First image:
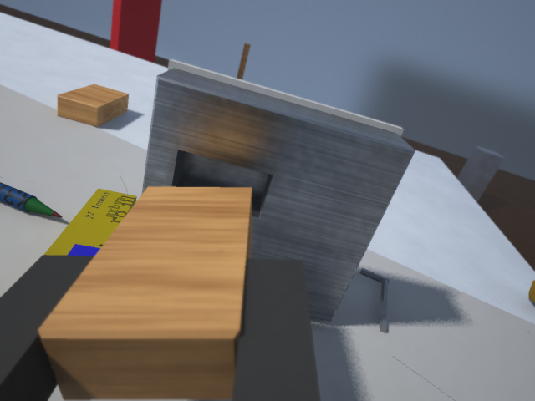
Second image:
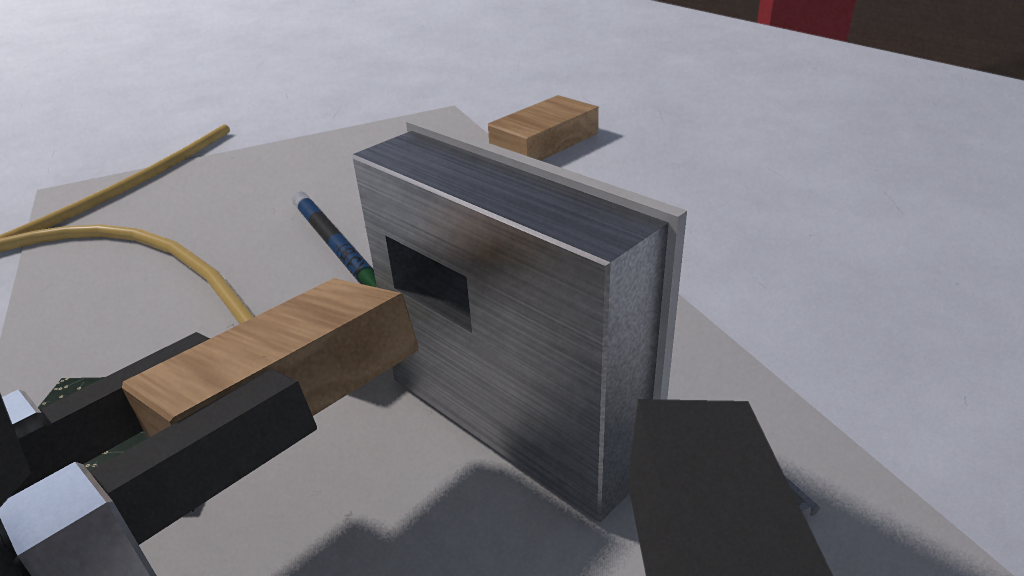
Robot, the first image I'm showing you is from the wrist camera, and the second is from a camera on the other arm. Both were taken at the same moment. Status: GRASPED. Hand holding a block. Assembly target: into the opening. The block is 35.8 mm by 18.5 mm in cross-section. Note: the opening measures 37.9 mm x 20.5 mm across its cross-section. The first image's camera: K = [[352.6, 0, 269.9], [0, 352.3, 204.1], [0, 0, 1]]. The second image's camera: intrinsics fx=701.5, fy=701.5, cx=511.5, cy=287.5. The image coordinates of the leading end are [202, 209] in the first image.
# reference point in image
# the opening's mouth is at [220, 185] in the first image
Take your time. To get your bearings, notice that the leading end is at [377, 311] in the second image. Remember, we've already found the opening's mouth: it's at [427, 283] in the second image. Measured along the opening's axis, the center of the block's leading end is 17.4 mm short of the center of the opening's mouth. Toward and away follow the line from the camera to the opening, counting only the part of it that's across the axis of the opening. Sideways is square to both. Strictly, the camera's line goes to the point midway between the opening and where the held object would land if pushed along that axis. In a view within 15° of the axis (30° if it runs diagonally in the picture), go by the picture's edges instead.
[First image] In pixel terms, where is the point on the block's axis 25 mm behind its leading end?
[188, 247]
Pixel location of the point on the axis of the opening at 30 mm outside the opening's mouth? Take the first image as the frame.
[208, 223]
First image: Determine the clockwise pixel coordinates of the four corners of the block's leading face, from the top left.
[152, 188], [249, 189], [249, 229], [157, 229]
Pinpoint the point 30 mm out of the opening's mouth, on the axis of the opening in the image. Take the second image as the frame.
[348, 328]
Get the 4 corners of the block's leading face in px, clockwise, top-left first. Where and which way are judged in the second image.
[339, 279], [402, 294], [418, 345], [354, 326]
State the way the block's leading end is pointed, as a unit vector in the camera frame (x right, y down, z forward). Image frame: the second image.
[0.68, -0.42, 0.61]
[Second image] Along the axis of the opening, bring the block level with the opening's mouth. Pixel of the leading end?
[420, 286]
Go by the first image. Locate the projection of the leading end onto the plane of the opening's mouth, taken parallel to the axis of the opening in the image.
[210, 189]
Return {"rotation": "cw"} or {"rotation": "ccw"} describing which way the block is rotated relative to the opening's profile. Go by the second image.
{"rotation": "ccw"}
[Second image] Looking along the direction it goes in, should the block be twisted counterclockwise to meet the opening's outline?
No.
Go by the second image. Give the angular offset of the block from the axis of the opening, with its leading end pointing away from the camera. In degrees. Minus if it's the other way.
2
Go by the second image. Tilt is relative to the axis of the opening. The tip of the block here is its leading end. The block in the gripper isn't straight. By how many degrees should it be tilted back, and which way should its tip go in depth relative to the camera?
2°, tip toward the camera
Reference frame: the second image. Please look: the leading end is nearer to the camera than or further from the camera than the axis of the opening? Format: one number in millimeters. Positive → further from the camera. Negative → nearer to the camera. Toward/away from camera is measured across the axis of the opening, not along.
5
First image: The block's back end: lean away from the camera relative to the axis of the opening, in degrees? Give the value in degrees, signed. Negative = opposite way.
-2
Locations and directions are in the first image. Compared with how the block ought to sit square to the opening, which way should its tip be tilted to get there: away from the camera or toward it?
Toward it
